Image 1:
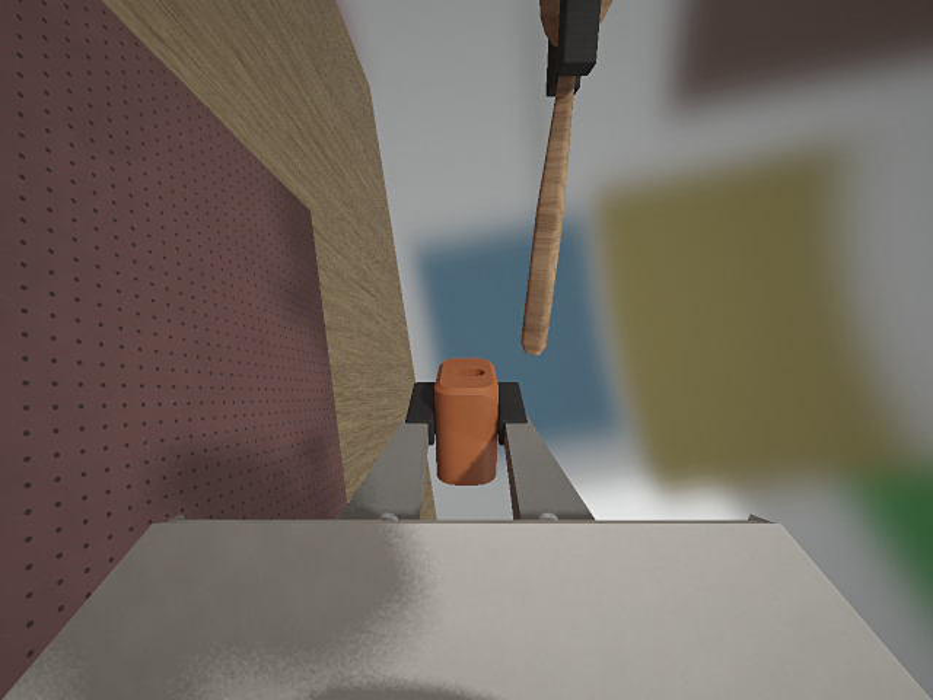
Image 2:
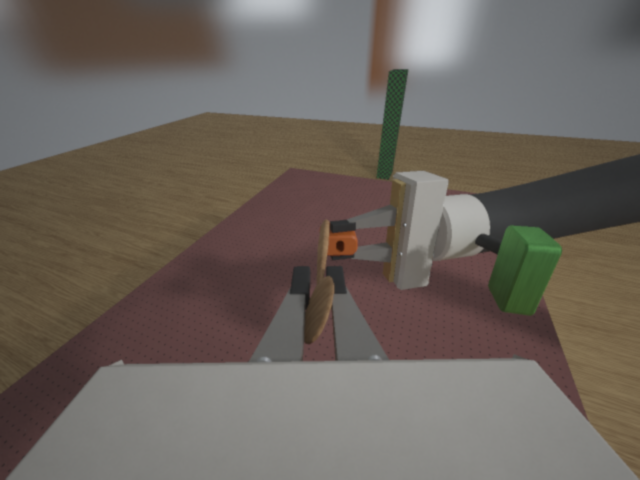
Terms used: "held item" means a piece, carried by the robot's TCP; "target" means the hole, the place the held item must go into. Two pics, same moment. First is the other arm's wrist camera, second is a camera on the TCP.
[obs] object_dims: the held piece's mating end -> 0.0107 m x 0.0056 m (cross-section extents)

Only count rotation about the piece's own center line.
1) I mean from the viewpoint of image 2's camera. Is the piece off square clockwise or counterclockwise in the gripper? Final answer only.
clockwise
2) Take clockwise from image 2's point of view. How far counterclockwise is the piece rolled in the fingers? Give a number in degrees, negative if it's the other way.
-31
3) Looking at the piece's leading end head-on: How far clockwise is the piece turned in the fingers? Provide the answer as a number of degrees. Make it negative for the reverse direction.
-31
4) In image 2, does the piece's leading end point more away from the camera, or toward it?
away
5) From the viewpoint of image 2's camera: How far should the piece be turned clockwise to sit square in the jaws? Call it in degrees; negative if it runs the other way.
-31
